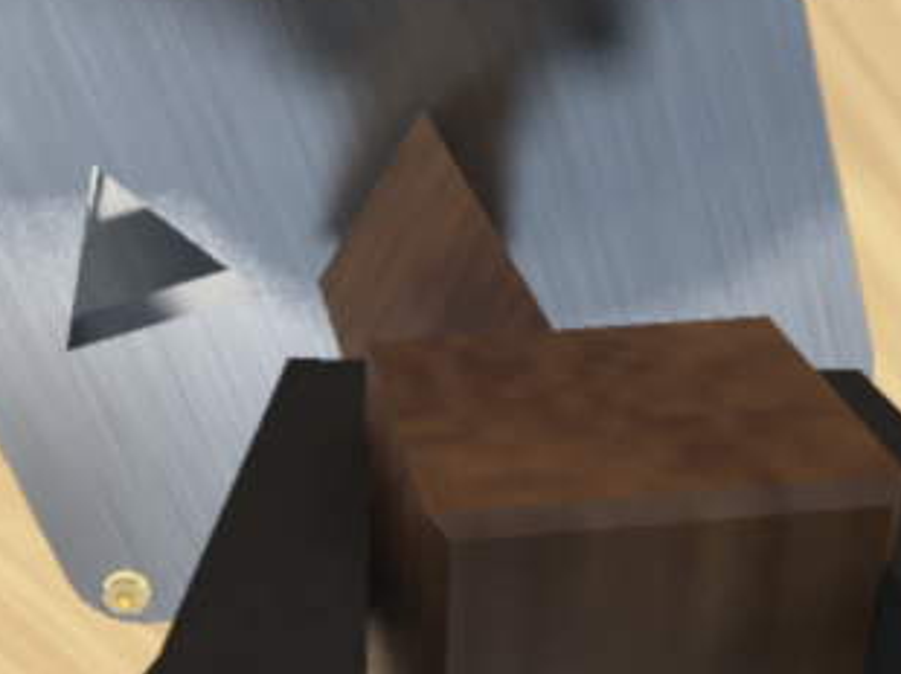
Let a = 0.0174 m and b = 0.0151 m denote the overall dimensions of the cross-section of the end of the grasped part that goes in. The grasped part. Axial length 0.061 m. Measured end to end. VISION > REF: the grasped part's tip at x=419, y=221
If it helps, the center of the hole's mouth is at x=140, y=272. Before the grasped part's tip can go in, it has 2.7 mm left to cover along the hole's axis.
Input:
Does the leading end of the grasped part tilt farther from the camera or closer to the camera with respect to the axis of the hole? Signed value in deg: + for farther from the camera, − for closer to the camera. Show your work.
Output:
Leading end at x=419, y=221
50 mm back along its center line: x=590, y=569
If it were straight, that would be at x=475, y=601
The difference has a component of 31.3 px closer to the camera
At about 14.38 px/mm, that's 31.3 / 14.38 = 2.2 mm
Its rear end leans asin(2.2 / 50) = 3° that way, so its leading end points farther from the camera
So: 3

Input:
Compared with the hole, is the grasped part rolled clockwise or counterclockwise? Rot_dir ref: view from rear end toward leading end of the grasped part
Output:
clockwise

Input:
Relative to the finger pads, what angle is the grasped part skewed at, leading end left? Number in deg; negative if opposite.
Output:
10

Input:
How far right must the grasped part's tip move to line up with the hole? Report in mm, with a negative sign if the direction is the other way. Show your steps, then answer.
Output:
Leading end at x=419, y=221, hole at x=140, y=272
Gap along the axis ≈ 2.7 mm
Pushed straight in, it lands at x=417, y=208
Its miss has a component of 274.5 px right
Scale that way ≈ 11.57 px/mm
Offset = 274.5 / 11.57 = 23.7 mm
So: -23.7

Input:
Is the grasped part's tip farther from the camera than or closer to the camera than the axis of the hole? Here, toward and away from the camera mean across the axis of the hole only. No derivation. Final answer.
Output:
closer

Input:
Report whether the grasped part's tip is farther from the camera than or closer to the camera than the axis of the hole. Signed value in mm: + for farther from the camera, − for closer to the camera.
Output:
-7.2

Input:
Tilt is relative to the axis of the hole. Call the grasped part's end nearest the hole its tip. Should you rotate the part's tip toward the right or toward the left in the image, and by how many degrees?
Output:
Toward the right, 7°

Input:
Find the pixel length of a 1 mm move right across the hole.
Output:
11.5

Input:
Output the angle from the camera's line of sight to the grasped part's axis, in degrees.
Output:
26

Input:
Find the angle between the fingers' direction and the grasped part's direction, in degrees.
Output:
11

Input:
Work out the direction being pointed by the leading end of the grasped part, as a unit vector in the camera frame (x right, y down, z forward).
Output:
[-0.15, -0.42, 0.89]

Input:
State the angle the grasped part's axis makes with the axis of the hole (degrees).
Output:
8
